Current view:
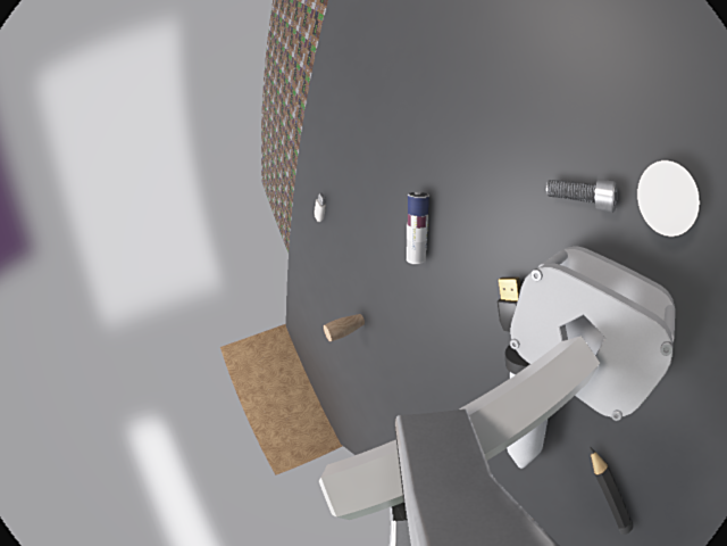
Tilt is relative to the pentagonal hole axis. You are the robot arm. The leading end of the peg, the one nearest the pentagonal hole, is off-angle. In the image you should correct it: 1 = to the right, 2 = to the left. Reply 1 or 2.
2
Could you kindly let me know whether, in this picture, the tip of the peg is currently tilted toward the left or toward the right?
The tip is tilted toward the right.
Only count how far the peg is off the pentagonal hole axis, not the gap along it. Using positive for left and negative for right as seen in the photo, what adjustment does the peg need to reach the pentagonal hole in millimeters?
+4 mm
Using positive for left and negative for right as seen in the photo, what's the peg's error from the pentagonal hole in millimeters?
-4 mm
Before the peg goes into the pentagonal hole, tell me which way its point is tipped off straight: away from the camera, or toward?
Toward
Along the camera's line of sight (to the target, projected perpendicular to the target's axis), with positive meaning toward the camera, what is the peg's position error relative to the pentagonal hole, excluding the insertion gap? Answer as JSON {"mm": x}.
{"mm": -1}
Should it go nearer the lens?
Yes
